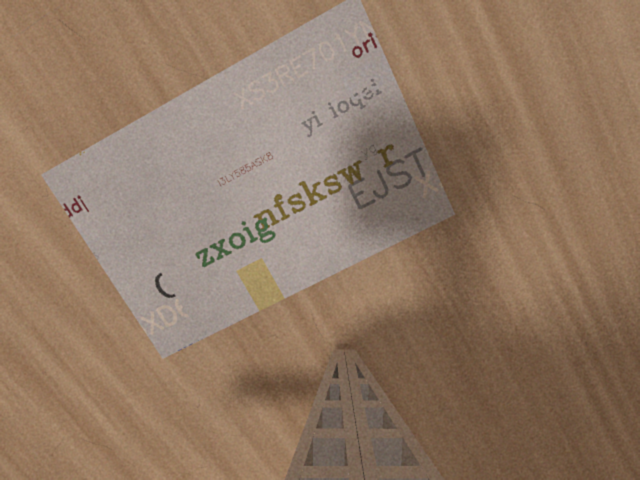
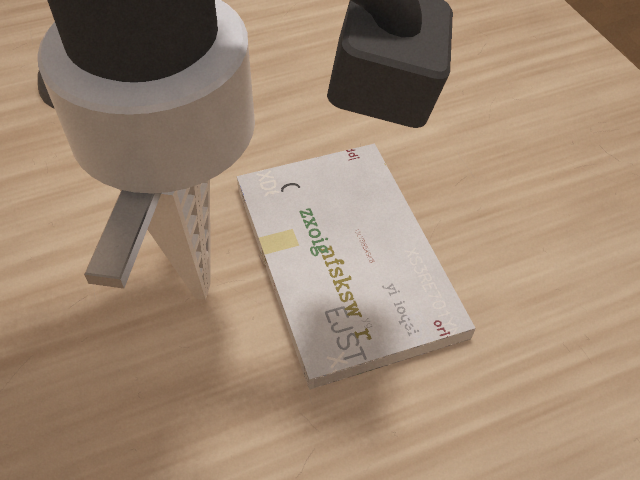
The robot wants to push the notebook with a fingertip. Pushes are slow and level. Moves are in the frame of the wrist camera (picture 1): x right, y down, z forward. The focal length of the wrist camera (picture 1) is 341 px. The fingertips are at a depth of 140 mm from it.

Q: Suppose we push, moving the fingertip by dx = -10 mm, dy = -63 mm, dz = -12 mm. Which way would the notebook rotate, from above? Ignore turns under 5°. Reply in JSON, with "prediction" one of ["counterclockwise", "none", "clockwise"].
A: {"prediction": "counterclockwise"}
